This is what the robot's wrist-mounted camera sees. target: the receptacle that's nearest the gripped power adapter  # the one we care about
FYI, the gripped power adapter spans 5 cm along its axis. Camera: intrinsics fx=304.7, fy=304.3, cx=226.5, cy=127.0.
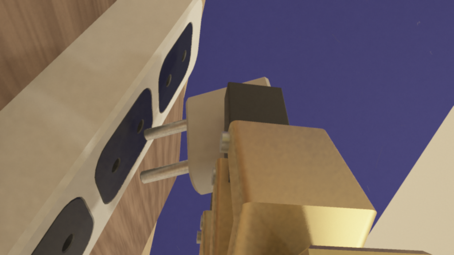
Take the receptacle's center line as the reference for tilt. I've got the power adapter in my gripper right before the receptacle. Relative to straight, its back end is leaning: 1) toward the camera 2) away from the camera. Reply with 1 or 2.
1
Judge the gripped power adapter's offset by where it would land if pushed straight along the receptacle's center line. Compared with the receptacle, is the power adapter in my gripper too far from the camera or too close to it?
It's too close to the camera.
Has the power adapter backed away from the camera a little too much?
No
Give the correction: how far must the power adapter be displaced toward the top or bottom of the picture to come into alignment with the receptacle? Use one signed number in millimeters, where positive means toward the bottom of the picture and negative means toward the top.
-1.8 mm
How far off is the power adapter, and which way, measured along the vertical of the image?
1.8 mm toward the bottom
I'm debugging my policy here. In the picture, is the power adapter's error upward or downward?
Downward
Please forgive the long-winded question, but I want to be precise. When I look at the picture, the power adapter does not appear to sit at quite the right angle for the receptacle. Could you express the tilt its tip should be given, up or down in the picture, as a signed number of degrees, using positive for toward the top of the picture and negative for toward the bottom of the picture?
+31°
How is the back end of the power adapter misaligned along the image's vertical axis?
Tilted up
